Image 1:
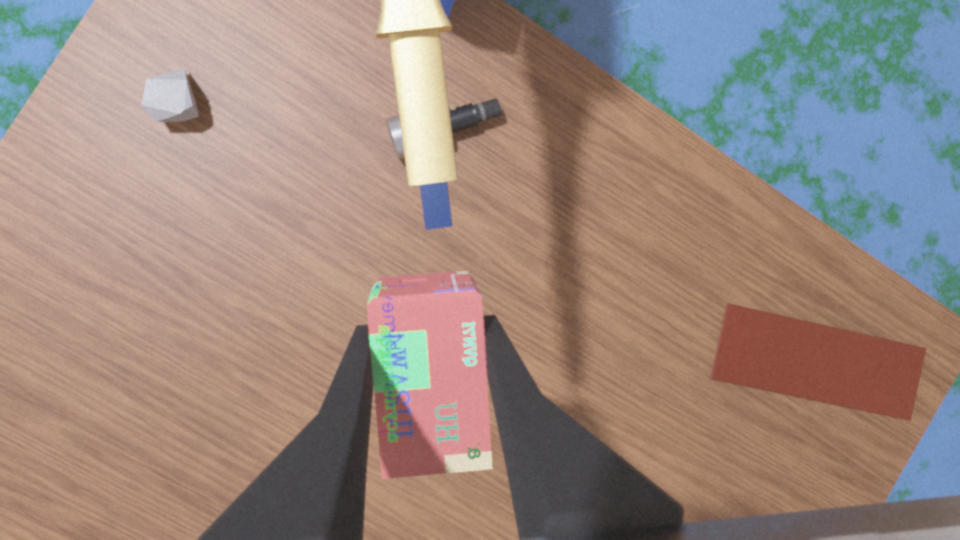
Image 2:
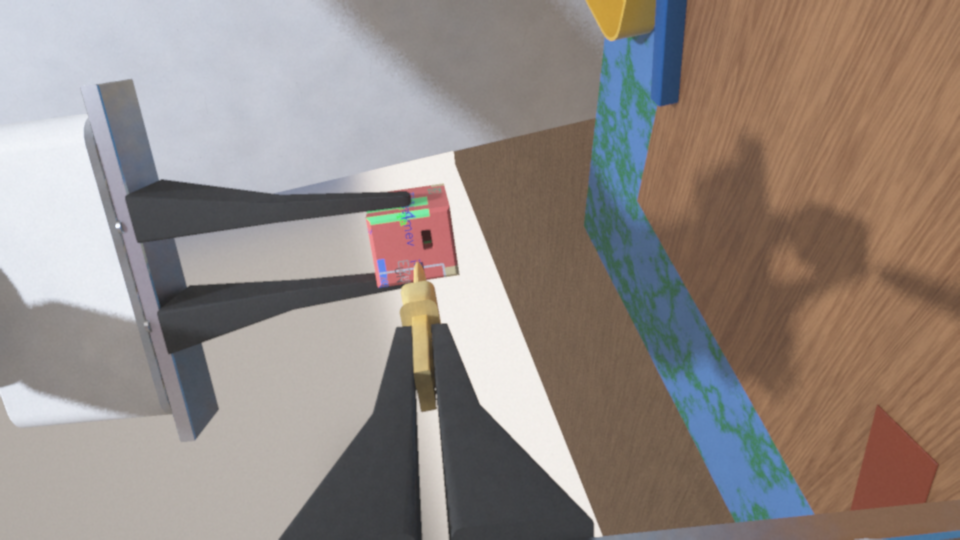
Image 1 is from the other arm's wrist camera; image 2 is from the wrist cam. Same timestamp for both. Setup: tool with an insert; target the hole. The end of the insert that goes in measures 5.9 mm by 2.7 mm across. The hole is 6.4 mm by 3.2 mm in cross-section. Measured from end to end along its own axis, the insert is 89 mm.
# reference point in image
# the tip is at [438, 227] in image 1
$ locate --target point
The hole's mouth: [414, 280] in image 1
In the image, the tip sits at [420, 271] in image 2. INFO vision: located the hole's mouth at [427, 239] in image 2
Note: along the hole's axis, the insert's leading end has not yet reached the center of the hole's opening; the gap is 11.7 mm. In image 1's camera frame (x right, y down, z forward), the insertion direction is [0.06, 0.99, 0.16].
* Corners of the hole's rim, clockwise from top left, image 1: [399, 280], [428, 277], [428, 280], [399, 282]
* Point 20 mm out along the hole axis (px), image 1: [407, 190]
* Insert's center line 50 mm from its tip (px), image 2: [422, 324]
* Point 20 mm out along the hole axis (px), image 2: [429, 257]
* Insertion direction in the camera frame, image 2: [-0.10, -0.29, 0.95]
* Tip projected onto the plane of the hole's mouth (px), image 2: [419, 260]
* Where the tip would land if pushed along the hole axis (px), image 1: [442, 280]
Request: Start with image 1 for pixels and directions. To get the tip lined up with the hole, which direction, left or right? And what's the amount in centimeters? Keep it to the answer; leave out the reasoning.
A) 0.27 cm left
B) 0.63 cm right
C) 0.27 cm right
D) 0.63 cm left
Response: D
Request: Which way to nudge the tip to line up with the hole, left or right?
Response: Left
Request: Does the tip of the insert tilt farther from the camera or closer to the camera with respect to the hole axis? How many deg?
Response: 0 degrees
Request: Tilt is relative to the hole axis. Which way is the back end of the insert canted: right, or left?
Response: It's canted left.
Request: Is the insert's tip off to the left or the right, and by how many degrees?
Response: The right, 3°
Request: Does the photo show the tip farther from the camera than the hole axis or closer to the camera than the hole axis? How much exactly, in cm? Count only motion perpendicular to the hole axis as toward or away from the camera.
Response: Closer, 0.33 cm
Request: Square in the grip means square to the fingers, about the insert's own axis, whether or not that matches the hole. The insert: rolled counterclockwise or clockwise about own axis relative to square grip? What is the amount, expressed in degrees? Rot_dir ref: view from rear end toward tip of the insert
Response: Counterclockwise, 6 degrees
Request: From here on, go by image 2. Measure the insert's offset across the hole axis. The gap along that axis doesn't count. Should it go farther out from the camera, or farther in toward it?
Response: Farther in toward the camera, 6.5 mm.
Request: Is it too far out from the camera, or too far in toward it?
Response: Too far out from the camera, 6.5 mm.
